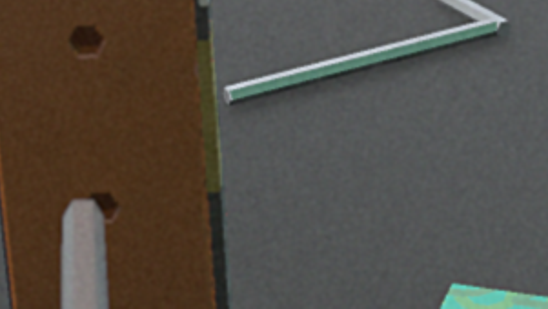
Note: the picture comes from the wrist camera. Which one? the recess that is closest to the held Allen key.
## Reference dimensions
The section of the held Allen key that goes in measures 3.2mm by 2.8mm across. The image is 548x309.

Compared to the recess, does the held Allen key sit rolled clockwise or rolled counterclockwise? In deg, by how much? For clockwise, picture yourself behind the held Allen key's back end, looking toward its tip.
3° clockwise
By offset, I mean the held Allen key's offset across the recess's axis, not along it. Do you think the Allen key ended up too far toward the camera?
No
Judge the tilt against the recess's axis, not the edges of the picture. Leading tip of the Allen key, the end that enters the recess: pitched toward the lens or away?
Away
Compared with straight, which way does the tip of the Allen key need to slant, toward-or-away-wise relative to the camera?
Toward the camera
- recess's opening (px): [86, 41]
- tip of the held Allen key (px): [83, 216]
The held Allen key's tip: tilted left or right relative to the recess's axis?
left
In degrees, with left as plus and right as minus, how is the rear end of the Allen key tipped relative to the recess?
-4°
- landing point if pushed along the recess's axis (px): [111, 53]
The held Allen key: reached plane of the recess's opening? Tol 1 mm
no
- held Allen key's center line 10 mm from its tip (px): [84, 262]
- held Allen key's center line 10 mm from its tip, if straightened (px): [72, 279]
